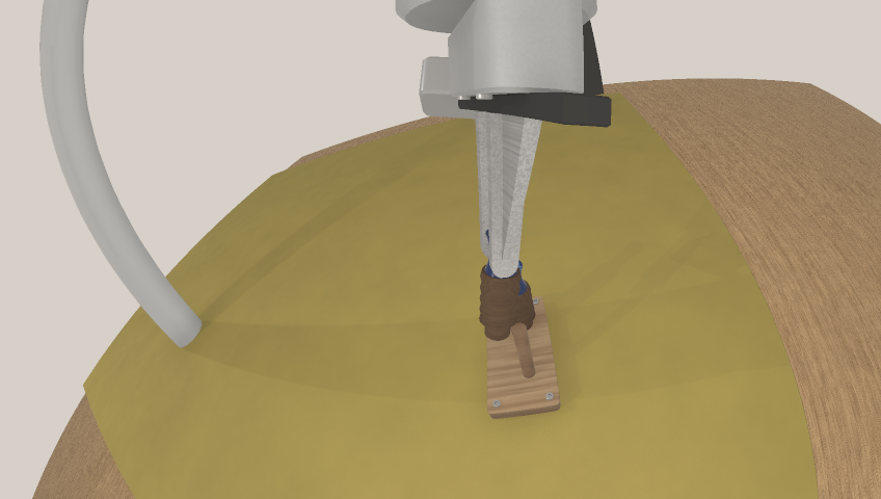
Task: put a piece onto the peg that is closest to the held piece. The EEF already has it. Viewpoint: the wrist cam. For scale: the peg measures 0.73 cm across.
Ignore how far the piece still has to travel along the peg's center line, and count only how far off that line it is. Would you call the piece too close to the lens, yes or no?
Yes

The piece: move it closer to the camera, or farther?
Farther

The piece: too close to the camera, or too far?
Too close

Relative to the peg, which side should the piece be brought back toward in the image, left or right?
Right

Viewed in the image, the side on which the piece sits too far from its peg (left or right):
Left

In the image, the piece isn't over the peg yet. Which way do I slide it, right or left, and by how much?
Right, 10.3 mm

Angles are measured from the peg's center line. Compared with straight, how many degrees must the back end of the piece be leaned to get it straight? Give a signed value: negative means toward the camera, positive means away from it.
-9.8°

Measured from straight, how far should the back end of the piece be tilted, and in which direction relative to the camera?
9.8°, toward the camera

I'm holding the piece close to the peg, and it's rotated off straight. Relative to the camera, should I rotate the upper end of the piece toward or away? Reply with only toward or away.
toward

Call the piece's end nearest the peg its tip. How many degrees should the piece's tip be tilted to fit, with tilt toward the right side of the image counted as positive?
16.1°
